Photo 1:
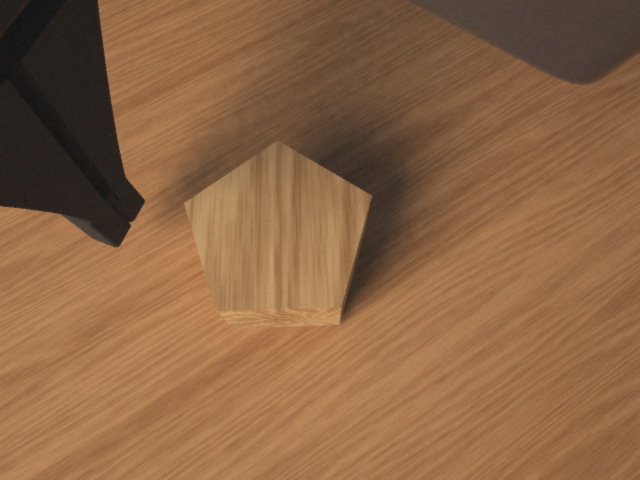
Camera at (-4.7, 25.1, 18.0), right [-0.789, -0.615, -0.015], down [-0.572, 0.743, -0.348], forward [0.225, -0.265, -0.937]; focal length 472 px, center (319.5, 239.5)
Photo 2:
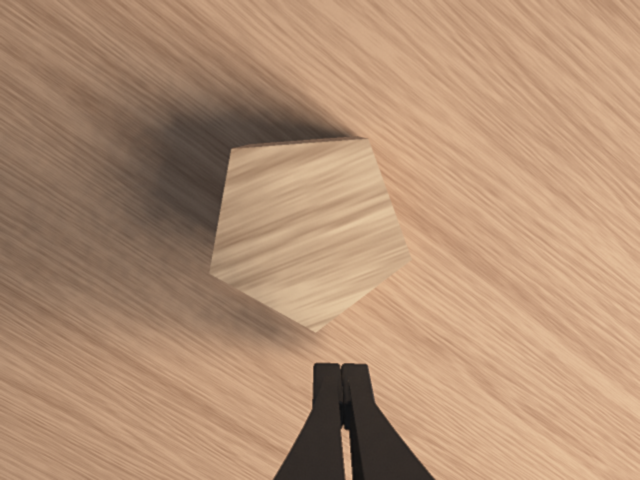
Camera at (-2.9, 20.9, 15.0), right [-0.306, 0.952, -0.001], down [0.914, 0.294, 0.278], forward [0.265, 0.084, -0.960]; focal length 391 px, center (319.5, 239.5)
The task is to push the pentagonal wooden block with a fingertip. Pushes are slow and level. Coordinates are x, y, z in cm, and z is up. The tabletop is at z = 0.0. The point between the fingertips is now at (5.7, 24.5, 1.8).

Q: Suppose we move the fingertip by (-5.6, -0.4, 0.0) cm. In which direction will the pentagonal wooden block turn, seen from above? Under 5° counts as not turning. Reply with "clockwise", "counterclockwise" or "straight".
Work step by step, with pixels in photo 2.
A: The push goes from (340, 375) to (379, 240).
In photo 2, it goes mostly up.
The center of mass is at (308, 222).
The push's line passes right of the center of mass.
Pushing up, right of the center of mass, turns it counterclockwise.
Answer: counterclockwise
